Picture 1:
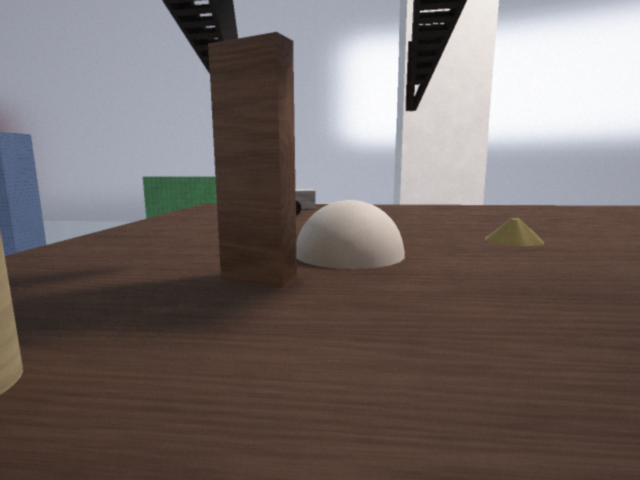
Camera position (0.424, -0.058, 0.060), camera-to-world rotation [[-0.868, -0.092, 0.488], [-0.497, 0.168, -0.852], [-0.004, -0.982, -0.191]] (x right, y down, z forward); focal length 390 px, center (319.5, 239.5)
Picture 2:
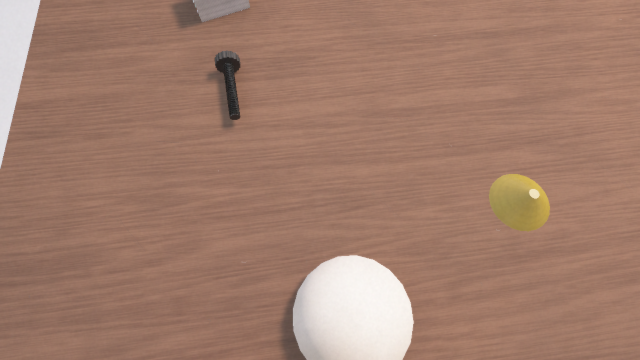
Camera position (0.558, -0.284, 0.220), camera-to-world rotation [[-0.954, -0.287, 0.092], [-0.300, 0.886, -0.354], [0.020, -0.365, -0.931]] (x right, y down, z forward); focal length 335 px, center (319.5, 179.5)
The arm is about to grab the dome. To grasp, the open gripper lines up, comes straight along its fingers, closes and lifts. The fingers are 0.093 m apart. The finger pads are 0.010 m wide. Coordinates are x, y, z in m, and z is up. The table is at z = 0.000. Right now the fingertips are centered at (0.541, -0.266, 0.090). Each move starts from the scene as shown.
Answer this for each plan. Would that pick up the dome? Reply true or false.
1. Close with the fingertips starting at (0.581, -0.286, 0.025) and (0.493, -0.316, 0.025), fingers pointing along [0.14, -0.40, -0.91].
false
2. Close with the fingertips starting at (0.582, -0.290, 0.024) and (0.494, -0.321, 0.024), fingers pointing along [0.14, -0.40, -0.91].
false
